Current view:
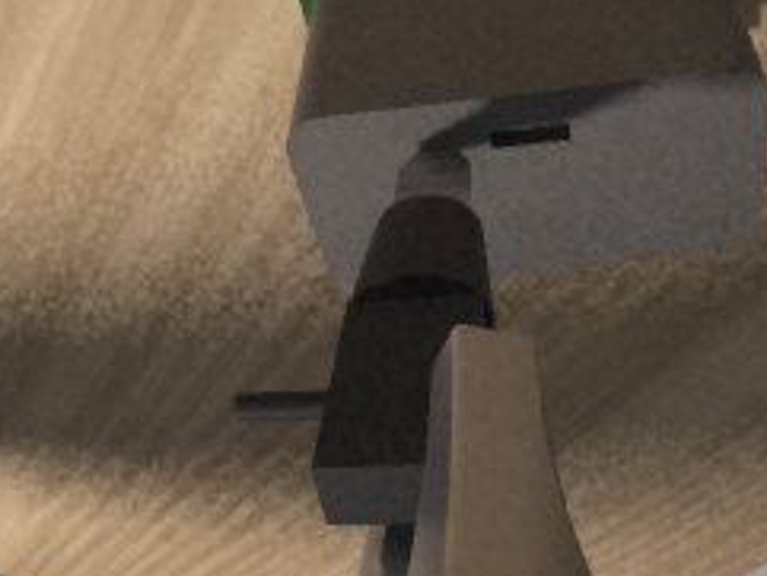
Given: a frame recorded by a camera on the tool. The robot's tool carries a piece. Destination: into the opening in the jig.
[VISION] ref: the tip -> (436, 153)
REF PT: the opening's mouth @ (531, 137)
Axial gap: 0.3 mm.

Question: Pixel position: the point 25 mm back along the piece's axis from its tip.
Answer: (424, 271)
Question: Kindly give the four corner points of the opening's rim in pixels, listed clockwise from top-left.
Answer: (490, 134), (569, 124), (571, 140), (492, 149)
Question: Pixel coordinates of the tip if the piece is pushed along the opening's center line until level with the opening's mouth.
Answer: (436, 151)
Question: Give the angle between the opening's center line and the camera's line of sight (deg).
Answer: 42
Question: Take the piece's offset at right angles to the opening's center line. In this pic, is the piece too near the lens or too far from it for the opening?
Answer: Too far
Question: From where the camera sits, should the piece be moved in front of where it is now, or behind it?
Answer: in front
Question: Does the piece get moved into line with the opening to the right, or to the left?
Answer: right
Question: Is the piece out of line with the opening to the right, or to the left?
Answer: left
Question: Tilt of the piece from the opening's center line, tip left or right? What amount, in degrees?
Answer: 1° right
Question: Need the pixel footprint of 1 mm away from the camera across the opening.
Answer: 6.3
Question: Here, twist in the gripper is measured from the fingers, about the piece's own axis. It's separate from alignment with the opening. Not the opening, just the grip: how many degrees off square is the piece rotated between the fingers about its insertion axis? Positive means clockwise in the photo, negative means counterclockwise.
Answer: -26°
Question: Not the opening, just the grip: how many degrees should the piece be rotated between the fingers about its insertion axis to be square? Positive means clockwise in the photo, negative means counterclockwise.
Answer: 26°
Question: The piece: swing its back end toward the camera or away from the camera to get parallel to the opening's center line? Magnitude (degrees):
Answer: 15° away
